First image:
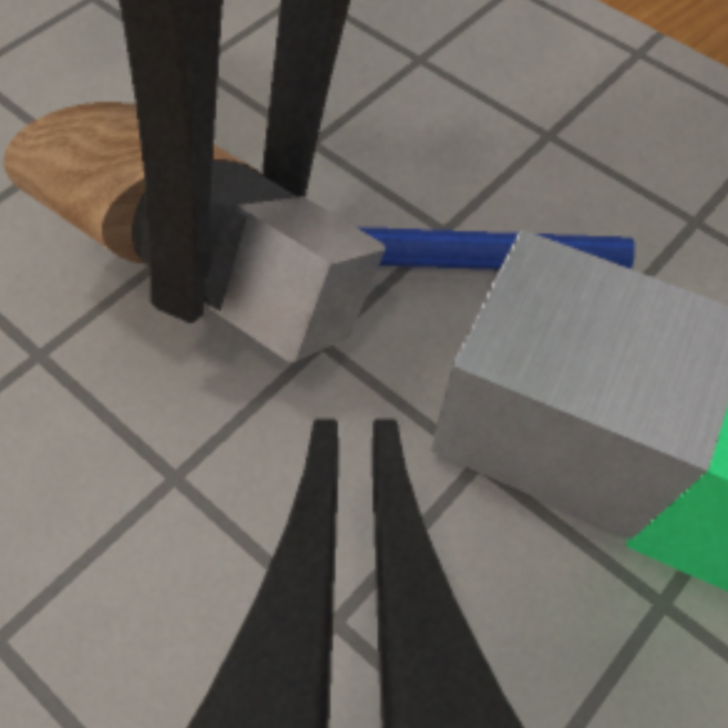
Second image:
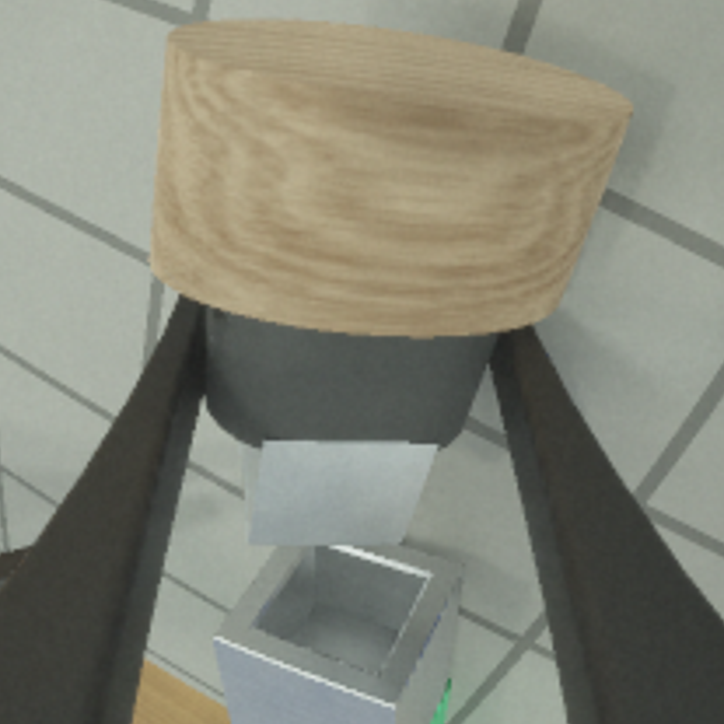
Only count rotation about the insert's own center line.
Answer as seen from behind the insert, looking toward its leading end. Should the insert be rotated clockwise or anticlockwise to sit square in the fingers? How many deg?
9° clockwise
